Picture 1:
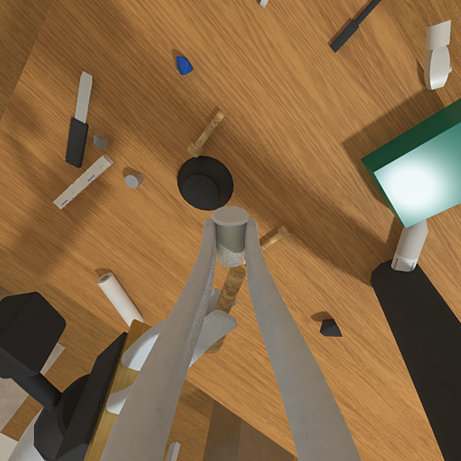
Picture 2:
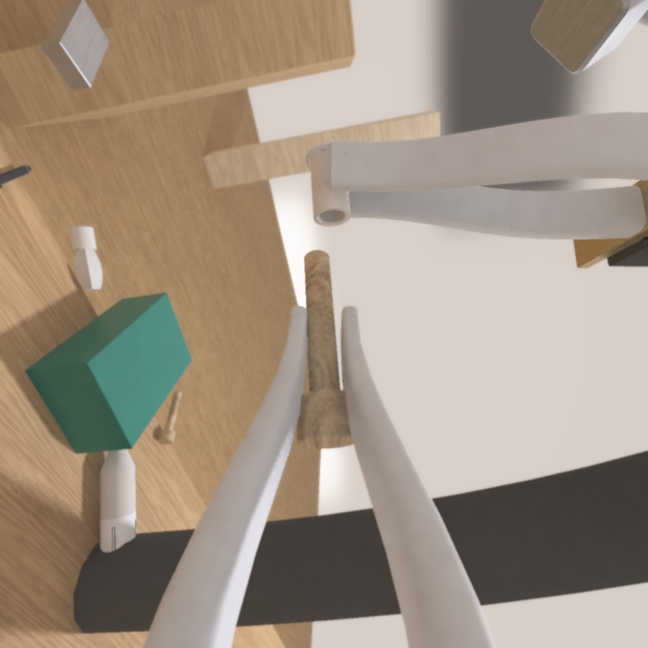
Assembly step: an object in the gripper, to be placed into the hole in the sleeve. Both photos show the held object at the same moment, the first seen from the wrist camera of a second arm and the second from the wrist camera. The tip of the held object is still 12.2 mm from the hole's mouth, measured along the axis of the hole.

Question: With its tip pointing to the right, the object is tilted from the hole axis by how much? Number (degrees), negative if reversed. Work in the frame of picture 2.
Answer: -1
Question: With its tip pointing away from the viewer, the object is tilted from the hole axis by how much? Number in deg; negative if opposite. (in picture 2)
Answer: 17
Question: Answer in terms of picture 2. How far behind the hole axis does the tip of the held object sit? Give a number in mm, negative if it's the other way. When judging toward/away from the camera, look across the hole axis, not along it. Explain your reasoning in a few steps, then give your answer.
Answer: Picture 2: tip at (316, 256), hole at (332, 217)
Picture 1: tip at (238, 269), hole at (230, 258)
Let g be the gap along the axis, d the offset away from picture 2's camera, and s the offset to the right in picture 2
s ≈ -6.3 mm
In picture 2 it looks 12.5 mm out along the axis: 0.88 g + 0.48 d + 0.01 s = 12.5
In picture 1 it looks 4.2 mm across the axis (right is positive): 1.0 d - 0.04 s = 4.2
Solving: g = 12.1 mm, d = 3.9 mm
So: 3.9
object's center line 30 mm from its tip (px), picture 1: (223, 307)
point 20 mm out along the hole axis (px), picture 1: (230, 288)
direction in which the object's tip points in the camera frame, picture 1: [0.28, -0.81, -0.52]
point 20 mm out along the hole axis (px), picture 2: (335, 272)
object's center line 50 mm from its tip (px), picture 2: (325, 393)
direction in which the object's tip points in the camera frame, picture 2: [-0.06, -0.87, 0.49]
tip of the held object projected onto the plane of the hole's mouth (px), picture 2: (314, 224)
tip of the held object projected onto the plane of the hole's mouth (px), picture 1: (239, 250)
